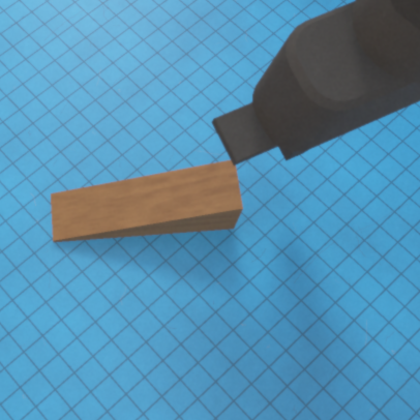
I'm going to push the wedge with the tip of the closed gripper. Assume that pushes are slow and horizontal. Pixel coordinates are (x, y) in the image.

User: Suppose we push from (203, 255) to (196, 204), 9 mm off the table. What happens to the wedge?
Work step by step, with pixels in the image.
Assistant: In the image, it goes mostly up.
The center of mass is at (167, 203).
The push's line passes right of the center of mass.
Pushing up, right of the center of mass, turns it counterclockwise.
Answer: It slides, and turns counterclockwise by about 20° (seen from above).
